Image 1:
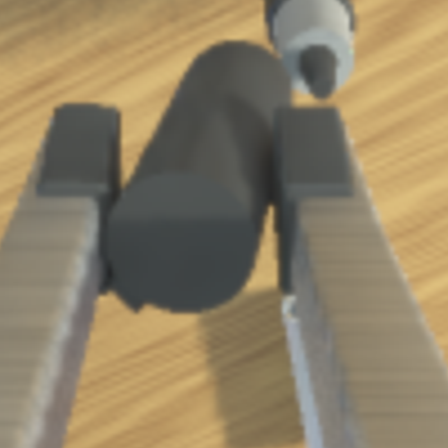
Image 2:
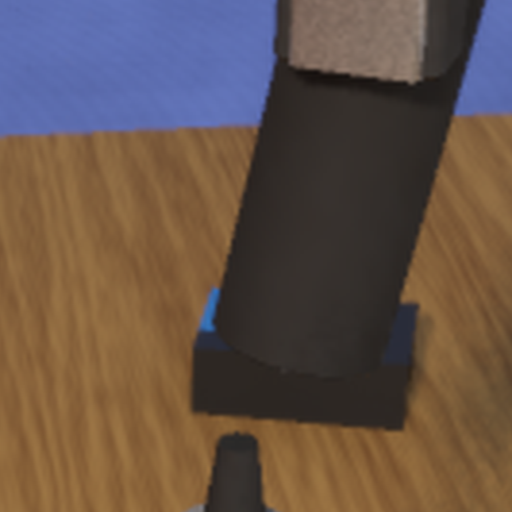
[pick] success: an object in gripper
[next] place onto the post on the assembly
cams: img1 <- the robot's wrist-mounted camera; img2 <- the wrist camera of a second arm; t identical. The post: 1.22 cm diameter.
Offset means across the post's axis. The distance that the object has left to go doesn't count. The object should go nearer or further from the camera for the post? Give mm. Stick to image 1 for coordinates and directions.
Further, 2.8 mm.

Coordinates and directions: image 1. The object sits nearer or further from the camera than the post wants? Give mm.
Nearer, 2.8 mm.

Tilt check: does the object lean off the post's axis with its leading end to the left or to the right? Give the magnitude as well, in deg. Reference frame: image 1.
6° right

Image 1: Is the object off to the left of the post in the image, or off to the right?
It's off to the left.

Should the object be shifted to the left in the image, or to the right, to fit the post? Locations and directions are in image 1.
It should be shifted to the right.

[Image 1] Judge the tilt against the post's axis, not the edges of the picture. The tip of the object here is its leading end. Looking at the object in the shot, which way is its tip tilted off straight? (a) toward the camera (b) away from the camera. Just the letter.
b
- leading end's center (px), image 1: (237, 94)
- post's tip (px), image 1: (322, 89)
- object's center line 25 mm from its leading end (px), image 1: (215, 153)
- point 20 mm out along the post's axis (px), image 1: (333, 155)
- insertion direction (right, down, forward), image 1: [-0.01, -0.49, 0.87]
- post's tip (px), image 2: (238, 441)
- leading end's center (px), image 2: (296, 342)
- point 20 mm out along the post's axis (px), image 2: (248, 233)
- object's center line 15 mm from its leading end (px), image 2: (337, 186)
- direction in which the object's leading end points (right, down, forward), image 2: [-0.17, 0.84, 0.52]
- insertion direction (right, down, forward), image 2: [0.02, 0.82, 0.57]
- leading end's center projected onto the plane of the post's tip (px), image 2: (294, 384)
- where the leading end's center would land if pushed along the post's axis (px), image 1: (237, 81)
